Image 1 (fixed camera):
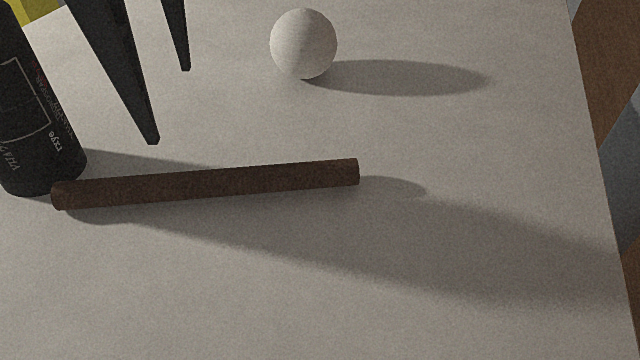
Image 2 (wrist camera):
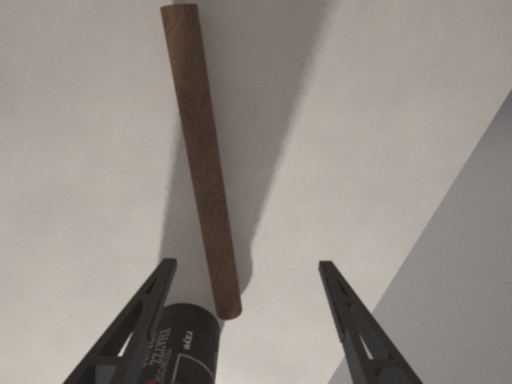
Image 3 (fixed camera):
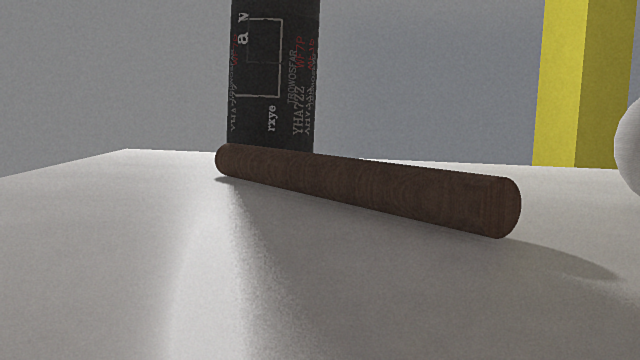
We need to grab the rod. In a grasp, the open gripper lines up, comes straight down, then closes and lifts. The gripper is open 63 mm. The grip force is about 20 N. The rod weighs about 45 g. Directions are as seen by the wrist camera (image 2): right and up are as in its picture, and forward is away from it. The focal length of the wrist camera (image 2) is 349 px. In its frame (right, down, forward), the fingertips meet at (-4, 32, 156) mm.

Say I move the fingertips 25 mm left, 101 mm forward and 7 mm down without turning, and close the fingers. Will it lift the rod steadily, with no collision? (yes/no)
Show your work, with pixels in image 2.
Open fingertips: (174, 244) and (260, 246)
Their height above the table: 10 mm
Way in: clear.
The fingers overlap it by 11 mm from their tips.
Width at the pads: 21 mm
Once gripped, the pads press on it about 5° from head-on.
Weight: about 45 g
Center of mass: (208, 185), 48 mm horizontally from the middle of where it's gripped
The pads can hold that.
Answer: yes

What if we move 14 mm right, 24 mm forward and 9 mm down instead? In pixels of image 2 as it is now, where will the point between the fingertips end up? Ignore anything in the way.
(275, 271)

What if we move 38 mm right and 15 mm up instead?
(333, 230)

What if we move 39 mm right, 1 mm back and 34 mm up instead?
(335, 187)

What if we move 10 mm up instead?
(248, 240)

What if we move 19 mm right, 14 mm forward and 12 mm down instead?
(288, 282)

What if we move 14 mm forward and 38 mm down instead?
(248, 335)

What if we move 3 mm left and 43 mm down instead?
(240, 359)
